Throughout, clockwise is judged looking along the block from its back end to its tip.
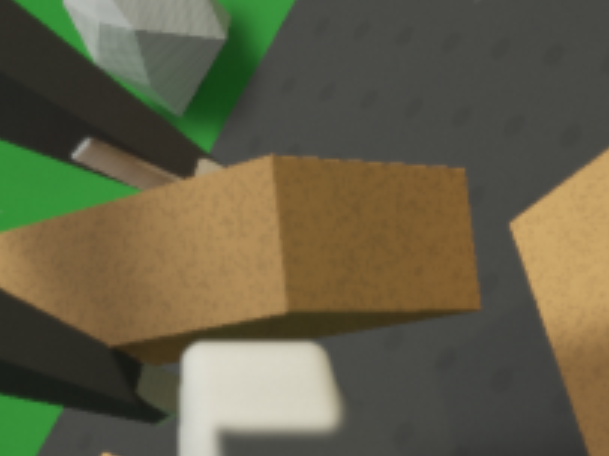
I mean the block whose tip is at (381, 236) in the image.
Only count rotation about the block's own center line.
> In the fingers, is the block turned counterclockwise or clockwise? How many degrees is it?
clockwise, 28°
